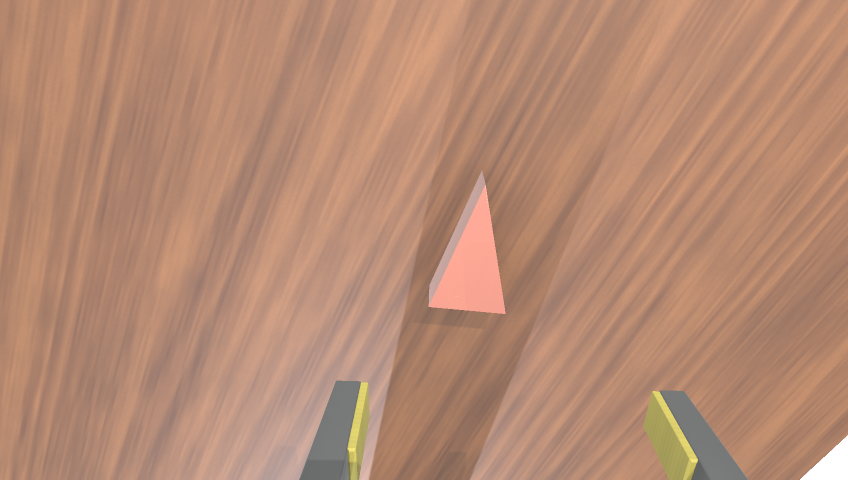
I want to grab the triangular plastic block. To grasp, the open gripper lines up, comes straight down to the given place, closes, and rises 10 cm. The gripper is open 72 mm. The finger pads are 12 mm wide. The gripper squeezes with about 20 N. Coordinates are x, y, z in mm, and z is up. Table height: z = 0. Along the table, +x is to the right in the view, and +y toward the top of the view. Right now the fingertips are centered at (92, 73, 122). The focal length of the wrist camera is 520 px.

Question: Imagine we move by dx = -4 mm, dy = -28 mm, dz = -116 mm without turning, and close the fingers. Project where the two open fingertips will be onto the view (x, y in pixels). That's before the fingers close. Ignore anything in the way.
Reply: (393, 279) and (541, 282)

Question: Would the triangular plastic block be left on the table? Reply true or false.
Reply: false

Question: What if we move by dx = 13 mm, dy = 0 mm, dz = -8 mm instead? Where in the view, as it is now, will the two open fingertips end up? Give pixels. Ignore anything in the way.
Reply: (418, 379) and (682, 387)

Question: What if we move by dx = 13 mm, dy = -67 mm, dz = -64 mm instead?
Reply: (425, 418) and (595, 423)

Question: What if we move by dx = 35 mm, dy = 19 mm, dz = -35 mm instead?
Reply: (495, 272) and (733, 278)

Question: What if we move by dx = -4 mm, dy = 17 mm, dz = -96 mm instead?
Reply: (386, 208) and (560, 212)
